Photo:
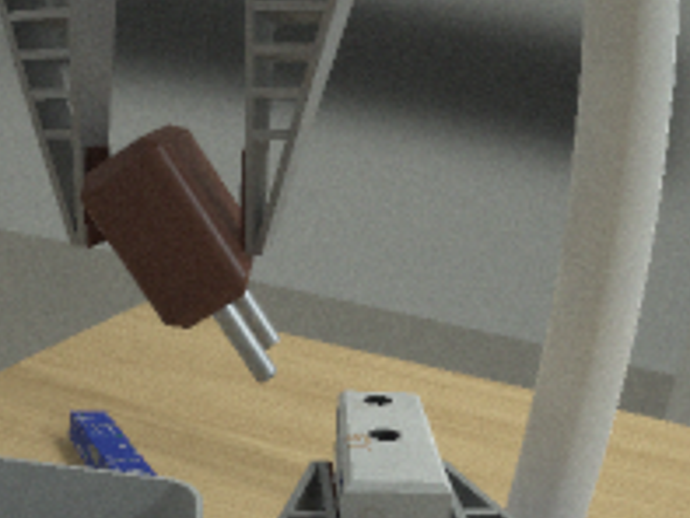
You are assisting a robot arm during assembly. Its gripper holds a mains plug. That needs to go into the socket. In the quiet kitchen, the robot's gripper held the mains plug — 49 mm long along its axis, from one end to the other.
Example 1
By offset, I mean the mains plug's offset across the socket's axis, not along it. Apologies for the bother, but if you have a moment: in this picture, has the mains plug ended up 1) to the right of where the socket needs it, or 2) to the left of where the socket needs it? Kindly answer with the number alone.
2
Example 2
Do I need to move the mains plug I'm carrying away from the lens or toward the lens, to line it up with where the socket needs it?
I need to move it toward the lens.
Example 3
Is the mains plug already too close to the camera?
No
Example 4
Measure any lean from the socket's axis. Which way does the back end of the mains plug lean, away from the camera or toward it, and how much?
Toward the camera, 5 degrees.
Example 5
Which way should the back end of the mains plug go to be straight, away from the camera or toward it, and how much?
Away from the camera, 5 degrees.
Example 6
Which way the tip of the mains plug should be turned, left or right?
It should be turned to the left.
